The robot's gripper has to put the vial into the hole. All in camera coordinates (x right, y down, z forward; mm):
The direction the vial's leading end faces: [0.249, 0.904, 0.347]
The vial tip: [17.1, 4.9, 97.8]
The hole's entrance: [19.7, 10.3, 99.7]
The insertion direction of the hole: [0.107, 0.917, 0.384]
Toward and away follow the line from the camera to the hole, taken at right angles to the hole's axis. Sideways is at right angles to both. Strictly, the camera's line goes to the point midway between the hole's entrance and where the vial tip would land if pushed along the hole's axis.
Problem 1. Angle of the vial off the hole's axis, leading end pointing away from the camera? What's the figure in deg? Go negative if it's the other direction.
0
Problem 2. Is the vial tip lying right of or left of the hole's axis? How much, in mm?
2.1 mm left
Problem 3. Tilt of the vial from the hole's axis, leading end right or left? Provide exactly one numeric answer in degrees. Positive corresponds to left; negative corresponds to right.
-8
